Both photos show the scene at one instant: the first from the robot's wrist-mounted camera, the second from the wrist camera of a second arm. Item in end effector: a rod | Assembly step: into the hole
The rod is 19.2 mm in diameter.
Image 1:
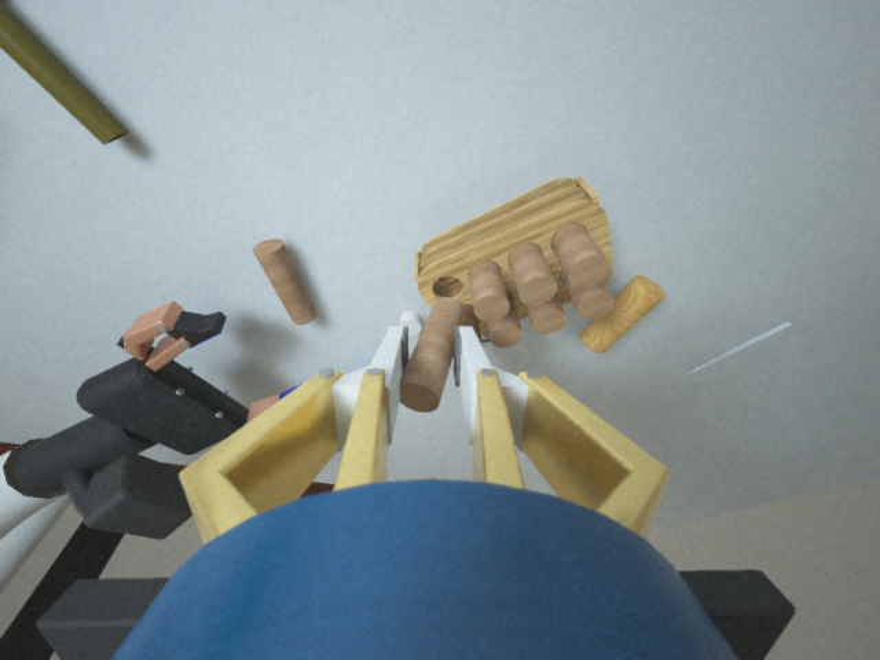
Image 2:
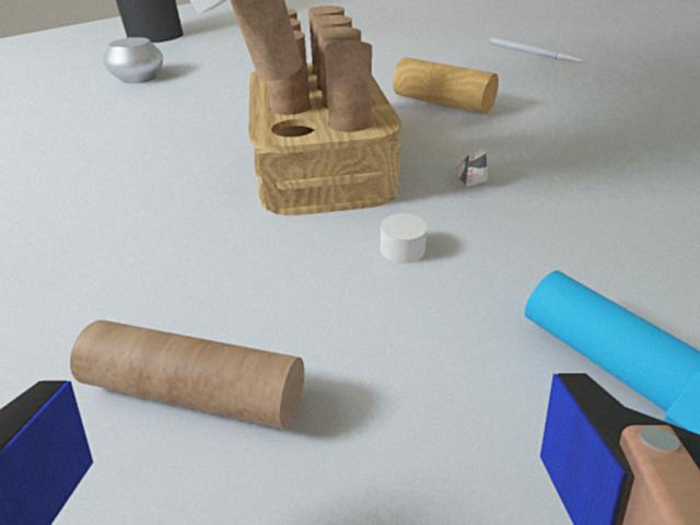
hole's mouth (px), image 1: [447, 289]
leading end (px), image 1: [449, 311]
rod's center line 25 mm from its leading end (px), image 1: [438, 339]
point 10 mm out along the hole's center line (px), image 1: [448, 299]
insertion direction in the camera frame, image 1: [-0.01, -0.71, 0.70]
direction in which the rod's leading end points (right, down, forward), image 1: [0.23, -0.62, 0.74]
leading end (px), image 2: [279, 67]
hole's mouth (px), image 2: [293, 127]
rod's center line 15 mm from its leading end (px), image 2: [267, 31]
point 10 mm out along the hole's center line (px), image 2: [291, 105]
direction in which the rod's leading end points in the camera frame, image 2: [0.19, 0.62, 0.76]
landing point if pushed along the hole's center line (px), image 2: [286, 127]
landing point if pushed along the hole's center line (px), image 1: [447, 284]

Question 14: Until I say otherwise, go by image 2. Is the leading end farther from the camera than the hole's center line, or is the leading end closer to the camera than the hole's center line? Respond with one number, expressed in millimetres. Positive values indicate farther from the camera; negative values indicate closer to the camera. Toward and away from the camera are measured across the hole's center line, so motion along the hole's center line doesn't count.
+1.5

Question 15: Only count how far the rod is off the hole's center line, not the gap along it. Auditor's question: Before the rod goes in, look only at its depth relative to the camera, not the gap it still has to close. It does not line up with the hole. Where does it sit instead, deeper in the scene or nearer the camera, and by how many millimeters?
Deeper in the scene, 1.5 mm

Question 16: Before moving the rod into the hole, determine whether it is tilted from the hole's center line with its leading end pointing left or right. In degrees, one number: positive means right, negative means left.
+11.2

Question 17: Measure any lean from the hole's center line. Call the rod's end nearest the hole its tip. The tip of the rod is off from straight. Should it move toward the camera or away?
toward
